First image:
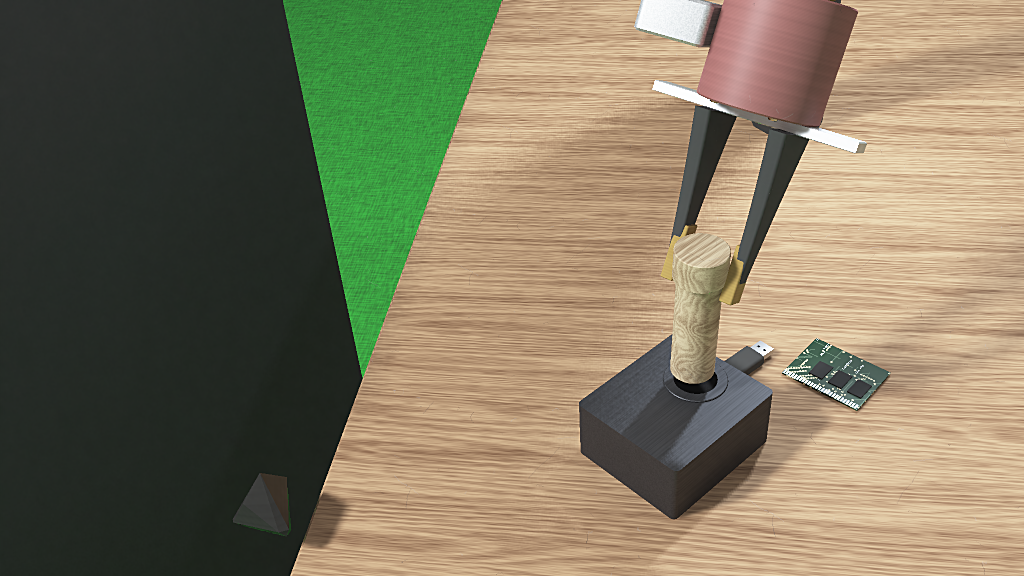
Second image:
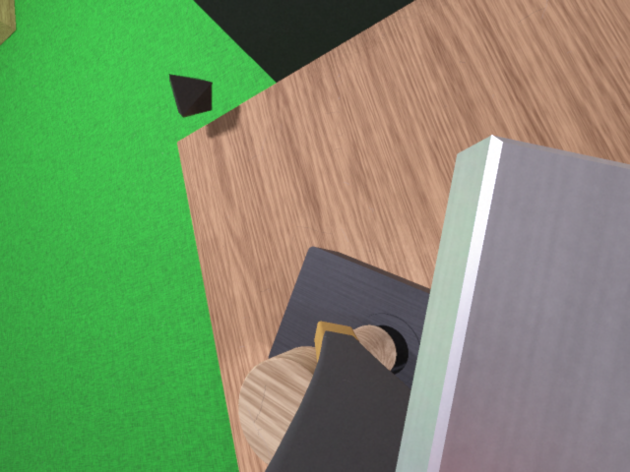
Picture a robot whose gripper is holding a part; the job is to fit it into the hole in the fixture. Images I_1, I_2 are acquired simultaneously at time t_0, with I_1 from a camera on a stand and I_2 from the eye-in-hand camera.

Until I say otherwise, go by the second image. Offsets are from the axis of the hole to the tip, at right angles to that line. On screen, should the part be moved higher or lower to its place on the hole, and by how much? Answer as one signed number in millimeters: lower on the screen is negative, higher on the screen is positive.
-1.3 mm

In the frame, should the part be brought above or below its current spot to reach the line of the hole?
Below

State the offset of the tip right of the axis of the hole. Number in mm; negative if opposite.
-4.0

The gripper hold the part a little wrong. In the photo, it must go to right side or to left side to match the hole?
Right side

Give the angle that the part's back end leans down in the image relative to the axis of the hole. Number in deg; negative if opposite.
1.2

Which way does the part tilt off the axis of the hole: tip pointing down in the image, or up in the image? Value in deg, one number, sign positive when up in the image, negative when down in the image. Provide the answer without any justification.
1.2

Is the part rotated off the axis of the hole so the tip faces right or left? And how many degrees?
right, 0.8°
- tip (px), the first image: x=692, y=368
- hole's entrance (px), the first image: x=695, y=378
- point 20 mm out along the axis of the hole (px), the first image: x=697, y=354
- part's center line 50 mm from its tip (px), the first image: x=697, y=305
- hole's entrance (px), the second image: x=383, y=350
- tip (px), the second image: x=370, y=350
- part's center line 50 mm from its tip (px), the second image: x=334, y=376
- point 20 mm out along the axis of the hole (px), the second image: x=374, y=357
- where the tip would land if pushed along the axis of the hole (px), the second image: x=376, y=347
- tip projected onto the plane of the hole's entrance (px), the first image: x=691, y=382

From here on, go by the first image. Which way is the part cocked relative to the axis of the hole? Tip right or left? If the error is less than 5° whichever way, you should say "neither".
neither

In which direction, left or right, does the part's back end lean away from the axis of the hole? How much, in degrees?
right, 1.0°

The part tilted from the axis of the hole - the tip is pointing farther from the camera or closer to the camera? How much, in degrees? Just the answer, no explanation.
farther, 1.1°
